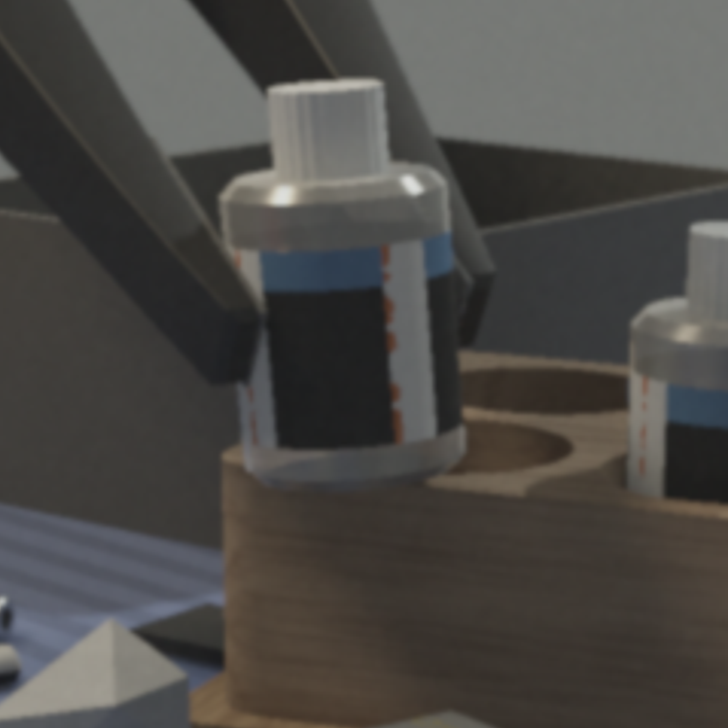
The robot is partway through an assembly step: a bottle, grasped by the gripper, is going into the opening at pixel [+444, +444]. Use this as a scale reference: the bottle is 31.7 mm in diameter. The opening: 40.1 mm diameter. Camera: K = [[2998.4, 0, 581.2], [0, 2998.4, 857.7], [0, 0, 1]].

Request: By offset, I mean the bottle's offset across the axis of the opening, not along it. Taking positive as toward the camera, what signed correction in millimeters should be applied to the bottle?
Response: -29.2 mm
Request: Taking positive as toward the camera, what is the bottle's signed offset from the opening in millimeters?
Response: +29.2 mm
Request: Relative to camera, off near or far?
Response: Near
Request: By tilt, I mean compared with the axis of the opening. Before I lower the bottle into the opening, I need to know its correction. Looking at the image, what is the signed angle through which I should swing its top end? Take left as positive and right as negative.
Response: -5°
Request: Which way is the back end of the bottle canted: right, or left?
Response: It's canted left.
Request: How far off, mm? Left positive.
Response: 13.0 mm
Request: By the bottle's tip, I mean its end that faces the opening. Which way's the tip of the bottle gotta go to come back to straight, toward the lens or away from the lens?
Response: Away
